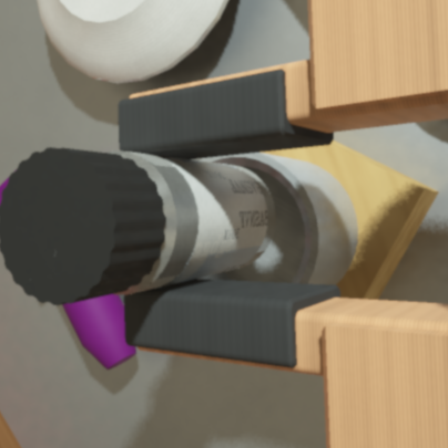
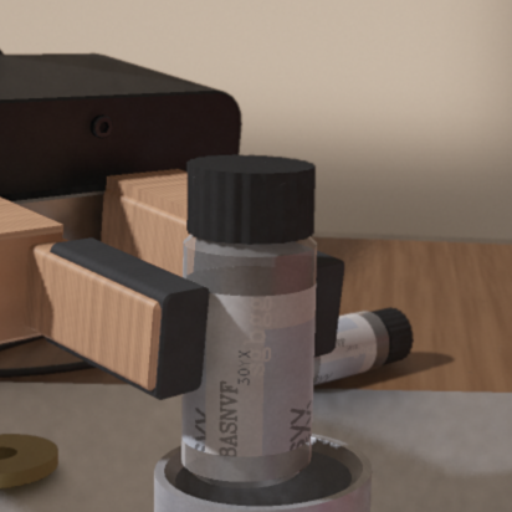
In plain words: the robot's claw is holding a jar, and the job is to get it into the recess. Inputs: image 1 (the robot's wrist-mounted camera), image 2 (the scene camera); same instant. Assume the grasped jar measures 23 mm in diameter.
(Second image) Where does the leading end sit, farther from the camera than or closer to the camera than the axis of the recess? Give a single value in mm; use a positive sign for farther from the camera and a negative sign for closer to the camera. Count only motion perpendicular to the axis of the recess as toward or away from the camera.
-3.0

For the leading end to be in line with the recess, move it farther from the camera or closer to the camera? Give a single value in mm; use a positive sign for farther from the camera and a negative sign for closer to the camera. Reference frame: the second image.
3.0

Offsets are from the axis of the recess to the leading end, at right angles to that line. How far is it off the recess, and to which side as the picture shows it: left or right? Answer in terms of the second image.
3.2 mm to the left

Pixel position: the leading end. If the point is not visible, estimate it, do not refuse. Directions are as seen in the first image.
x=231, y=216

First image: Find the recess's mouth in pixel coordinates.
x=234, y=236

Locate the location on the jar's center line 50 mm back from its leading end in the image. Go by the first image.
x=80, y=224

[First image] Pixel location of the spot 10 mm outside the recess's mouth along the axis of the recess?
x=213, y=238

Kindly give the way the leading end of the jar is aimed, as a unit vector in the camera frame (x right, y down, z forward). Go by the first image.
[0.48, 0.01, 0.88]

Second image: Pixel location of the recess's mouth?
x=264, y=467

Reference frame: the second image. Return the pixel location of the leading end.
x=246, y=468

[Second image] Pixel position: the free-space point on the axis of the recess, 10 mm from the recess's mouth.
x=265, y=415

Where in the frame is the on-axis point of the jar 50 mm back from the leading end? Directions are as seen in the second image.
x=251, y=196

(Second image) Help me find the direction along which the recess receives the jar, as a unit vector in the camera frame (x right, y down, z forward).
[-0.06, 0.98, 0.20]

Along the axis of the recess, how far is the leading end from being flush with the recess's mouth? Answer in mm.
1.1 mm

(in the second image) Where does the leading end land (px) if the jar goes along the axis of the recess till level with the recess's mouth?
x=246, y=473

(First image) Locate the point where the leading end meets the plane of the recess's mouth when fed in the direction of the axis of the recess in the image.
x=233, y=216

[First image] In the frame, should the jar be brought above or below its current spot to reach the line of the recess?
Below

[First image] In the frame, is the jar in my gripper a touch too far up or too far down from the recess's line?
up
